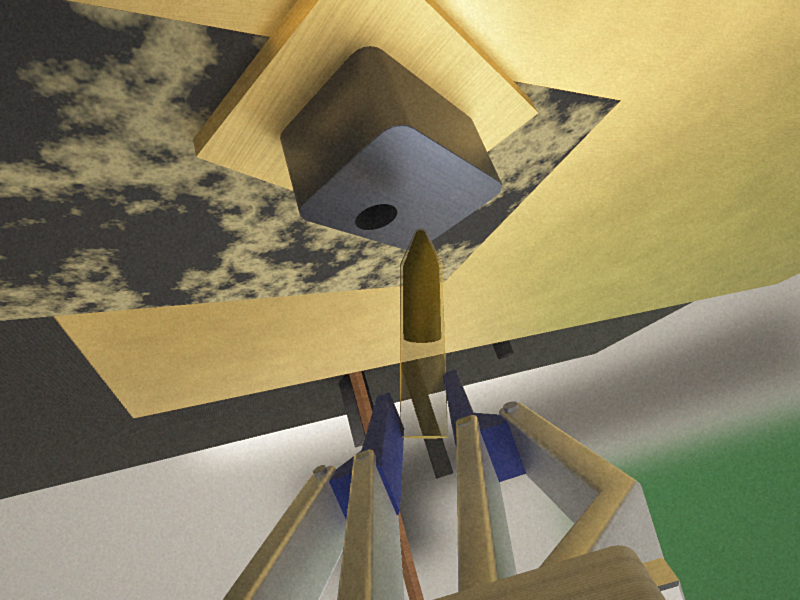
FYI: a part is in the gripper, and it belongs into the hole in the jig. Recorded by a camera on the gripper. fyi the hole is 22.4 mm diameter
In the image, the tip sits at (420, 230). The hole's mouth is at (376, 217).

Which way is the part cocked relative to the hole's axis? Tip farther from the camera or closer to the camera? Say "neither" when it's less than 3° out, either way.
neither
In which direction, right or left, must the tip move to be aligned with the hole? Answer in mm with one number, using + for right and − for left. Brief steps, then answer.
Tip at (420, 230), hole at (376, 217)
Gap along the axis ≈ 16.6 mm
Pushed straight in, it lands at (410, 203)
Its miss has a component of 36.9 px right
Scale that way ≈ 1.99 px/mm
Offset = 36.9 / 1.99 = 18.5 mm
So: -18.5
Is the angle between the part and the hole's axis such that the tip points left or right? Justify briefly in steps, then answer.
Tip at (420, 230)
50 mm back along its center line: (422, 329)
If it were straight, that would be at (454, 323)
The difference has a component of 32.5 px left
At about 2.22 px/mm, that's 32.5 / 2.22 = 14.6 mm
Its tail end leans asin(14.6 / 50) = 17° that way, so its tip points right
So: right
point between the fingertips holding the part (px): (423, 401)
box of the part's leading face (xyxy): [415, 228, 425, 233]
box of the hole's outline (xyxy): [355, 203, 397, 230]
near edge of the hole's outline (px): (371, 206)
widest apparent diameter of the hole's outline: 44 px
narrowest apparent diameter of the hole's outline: 23 px
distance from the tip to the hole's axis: 18.7 mm
